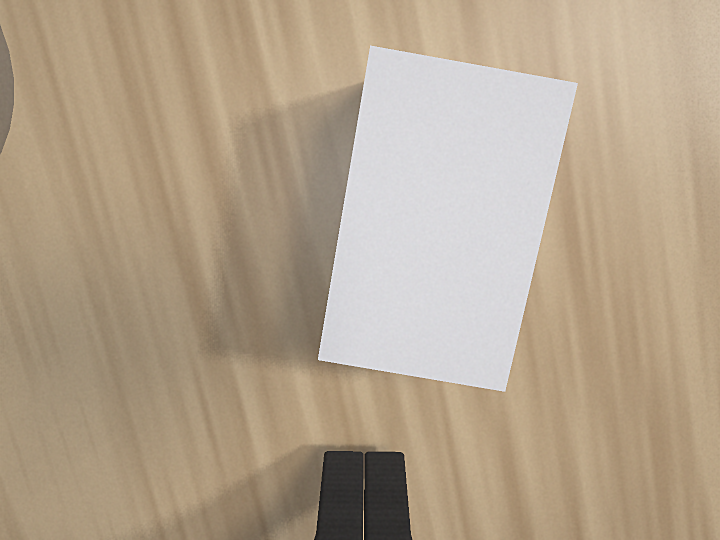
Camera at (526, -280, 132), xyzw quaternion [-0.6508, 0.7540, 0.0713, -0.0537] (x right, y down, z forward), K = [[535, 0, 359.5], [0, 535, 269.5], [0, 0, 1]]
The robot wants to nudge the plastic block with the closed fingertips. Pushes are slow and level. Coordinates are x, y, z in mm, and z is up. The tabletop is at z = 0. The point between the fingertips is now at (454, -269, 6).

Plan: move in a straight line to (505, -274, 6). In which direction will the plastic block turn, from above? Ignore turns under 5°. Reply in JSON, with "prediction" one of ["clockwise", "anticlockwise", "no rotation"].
{"prediction": "clockwise"}

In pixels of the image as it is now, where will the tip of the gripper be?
(352, 264)

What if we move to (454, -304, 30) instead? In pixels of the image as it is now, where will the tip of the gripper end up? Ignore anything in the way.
(526, 502)
